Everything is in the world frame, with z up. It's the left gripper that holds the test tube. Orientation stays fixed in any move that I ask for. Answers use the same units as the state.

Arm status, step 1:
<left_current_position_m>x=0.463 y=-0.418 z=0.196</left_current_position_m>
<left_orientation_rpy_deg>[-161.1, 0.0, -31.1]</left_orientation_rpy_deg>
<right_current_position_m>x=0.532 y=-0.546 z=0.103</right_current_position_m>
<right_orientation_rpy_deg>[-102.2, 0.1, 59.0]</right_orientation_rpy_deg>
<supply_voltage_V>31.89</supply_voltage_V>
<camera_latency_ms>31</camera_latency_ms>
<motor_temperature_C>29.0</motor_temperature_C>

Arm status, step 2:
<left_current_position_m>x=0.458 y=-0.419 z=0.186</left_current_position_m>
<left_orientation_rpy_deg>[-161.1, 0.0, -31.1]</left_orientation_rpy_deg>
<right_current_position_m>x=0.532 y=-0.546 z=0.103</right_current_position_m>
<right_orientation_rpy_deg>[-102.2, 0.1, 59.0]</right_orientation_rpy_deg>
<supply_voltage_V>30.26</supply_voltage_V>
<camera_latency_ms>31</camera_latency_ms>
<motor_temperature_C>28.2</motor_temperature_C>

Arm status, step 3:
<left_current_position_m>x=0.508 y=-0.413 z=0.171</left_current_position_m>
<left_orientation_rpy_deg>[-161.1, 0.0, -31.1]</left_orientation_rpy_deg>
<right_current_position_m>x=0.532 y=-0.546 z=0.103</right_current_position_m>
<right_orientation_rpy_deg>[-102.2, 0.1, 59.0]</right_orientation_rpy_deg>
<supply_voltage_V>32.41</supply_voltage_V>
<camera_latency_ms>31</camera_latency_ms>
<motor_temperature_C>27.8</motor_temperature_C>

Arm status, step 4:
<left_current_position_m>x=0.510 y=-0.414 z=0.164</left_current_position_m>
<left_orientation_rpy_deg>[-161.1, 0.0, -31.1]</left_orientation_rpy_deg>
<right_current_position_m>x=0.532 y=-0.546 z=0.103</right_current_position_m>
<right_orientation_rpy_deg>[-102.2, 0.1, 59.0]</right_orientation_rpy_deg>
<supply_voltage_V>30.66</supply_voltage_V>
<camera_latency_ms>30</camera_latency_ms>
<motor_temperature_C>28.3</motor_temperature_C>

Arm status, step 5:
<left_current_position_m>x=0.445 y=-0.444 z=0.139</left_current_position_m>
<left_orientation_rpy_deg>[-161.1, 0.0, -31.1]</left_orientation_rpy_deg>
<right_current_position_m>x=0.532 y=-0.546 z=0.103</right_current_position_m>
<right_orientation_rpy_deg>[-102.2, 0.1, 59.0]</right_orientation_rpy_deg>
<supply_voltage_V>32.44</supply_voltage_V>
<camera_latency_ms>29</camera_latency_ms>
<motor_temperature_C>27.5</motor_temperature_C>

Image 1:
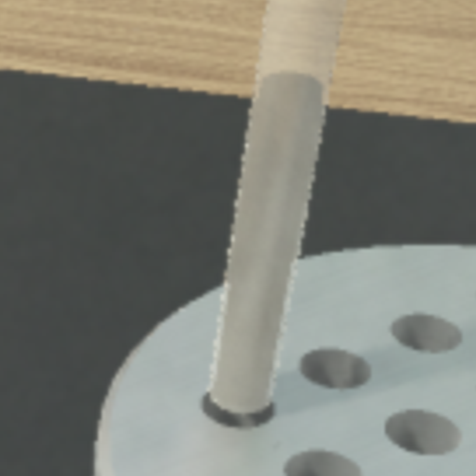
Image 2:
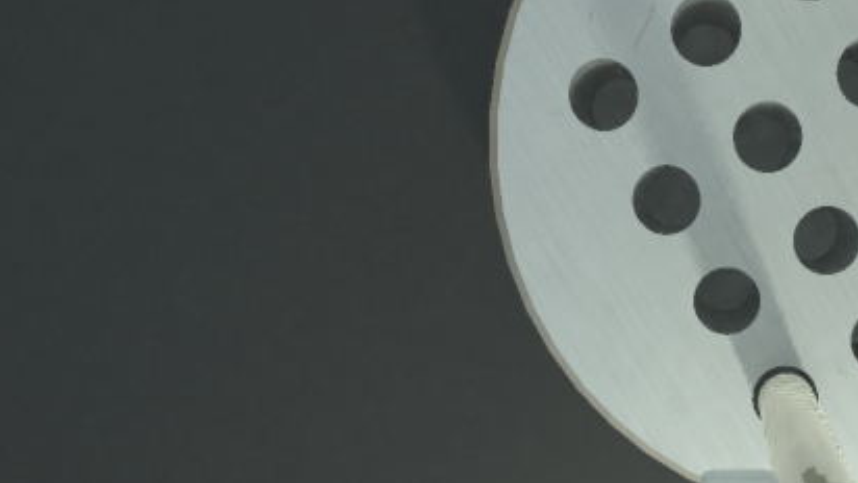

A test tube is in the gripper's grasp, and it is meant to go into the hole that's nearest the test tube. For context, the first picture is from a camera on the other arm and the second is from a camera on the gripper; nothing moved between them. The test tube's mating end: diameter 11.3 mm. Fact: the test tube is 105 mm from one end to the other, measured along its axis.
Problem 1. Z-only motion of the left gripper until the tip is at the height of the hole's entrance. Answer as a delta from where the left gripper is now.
x=0.000 y=0.000 z=-0.002
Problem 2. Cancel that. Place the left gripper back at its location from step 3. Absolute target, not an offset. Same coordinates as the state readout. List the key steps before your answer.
Now at x=0.445 y=-0.444 z=0.139
Move by x=0.063 y=0.031 z=0.032
x: 0.445 + 0.063 = 0.508
y: -0.444 + 0.031 = -0.413
z: 0.139 + 0.032 = 0.171
=> x=0.508 y=-0.413 z=0.171
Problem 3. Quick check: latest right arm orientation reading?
[-102.2, 0.1, 59.0]
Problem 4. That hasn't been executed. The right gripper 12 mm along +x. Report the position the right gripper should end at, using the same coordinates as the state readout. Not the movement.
x=0.544 y=-0.546 z=0.103
